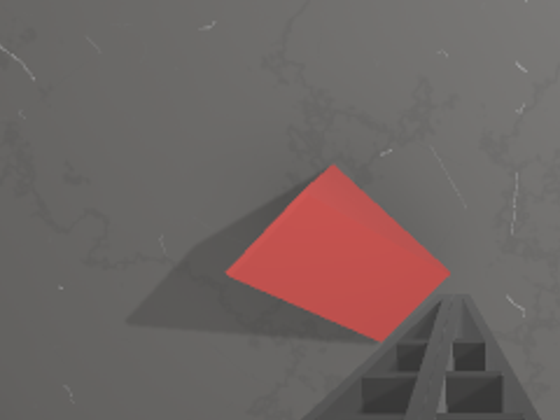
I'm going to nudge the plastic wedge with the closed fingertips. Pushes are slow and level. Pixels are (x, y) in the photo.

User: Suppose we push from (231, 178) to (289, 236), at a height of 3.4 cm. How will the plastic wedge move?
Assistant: It slides along with almost no turn.
